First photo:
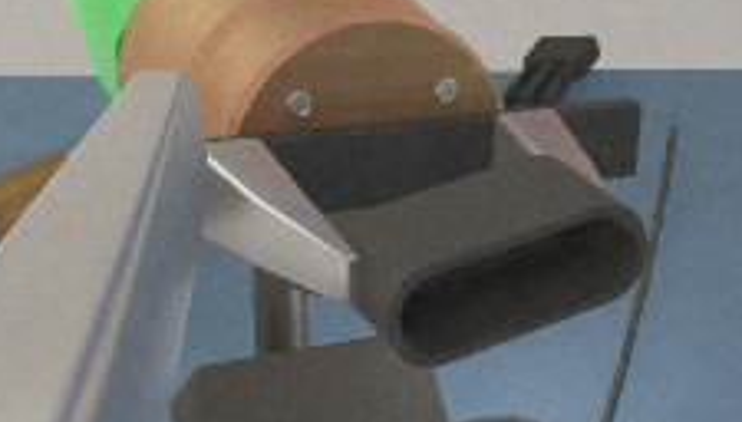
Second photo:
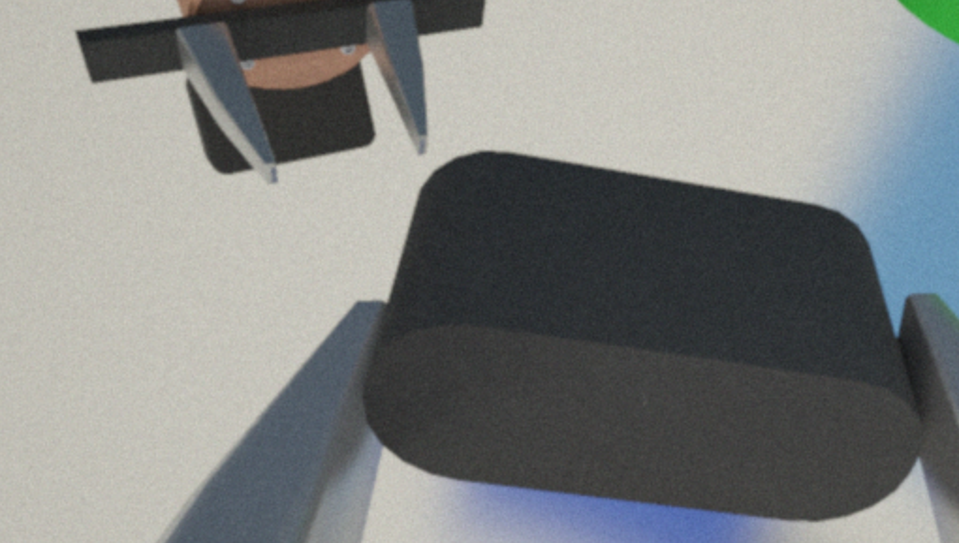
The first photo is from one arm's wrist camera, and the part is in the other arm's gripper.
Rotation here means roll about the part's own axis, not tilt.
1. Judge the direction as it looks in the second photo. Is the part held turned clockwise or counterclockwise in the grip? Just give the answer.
Clockwise
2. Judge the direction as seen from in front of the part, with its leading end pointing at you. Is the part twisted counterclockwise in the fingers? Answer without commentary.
Yes
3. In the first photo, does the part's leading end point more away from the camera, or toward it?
Toward
